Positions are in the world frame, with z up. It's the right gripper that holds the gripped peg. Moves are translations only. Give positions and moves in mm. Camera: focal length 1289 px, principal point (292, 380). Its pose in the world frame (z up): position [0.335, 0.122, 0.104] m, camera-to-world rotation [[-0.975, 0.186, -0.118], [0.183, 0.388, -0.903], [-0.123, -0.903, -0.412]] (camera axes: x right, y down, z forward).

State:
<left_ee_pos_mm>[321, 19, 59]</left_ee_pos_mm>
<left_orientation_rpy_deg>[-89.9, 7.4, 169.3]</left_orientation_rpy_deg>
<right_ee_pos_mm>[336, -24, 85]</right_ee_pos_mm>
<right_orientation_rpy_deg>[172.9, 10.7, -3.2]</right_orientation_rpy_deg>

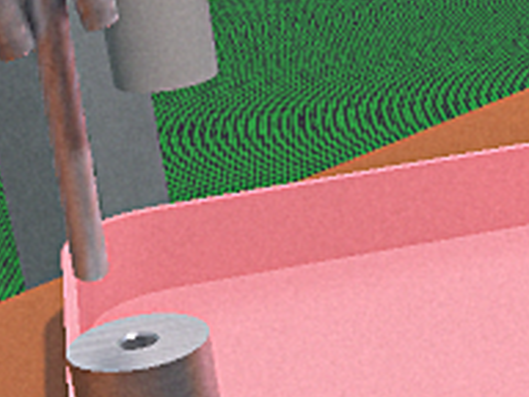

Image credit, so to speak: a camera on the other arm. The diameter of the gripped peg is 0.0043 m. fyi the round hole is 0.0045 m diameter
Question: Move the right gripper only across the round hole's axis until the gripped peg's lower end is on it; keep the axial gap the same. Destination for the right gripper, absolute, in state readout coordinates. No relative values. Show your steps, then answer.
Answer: Now at [336, -24, 85]
Move by [-4, 6, 0]
x: 336 - 4 = 332
y: -24 + 6 = -18
z: 85 + 0 = 85
Answer: [332, -18, 85]
